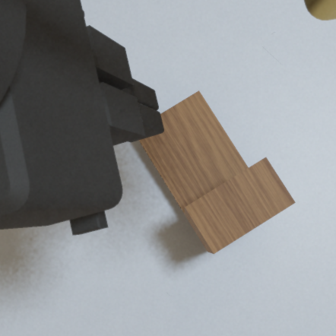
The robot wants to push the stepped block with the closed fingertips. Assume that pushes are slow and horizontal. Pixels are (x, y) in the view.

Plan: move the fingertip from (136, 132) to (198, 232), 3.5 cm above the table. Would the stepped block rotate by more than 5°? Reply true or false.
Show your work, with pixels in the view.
In the view, it goes mostly down.
The center of mass is at (219, 191).
The push's line passes left of the center of mass.
Pushing down, left of the center of mass, turns it counterclockwise.
Answer: true
